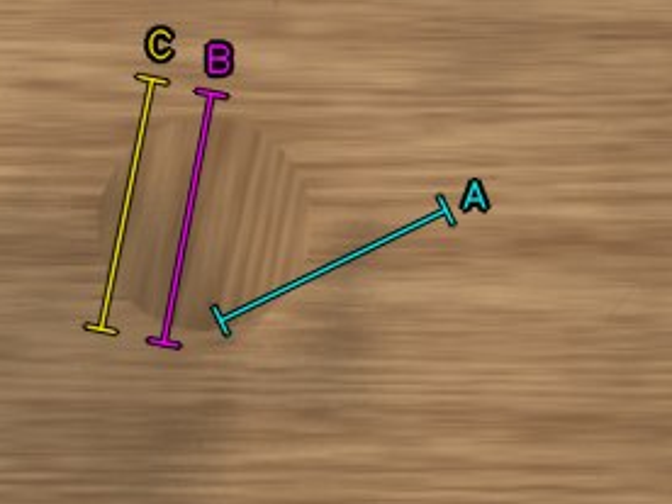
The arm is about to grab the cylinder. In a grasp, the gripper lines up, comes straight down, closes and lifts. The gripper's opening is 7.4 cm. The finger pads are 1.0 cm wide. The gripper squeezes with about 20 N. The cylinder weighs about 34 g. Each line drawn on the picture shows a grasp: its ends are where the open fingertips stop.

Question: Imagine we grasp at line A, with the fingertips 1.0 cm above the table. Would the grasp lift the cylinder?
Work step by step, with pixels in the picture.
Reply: Open fingertips: (220, 320) and (446, 210)
Way in: a finger hits the cylinder at (221, 329).
Answer: No.
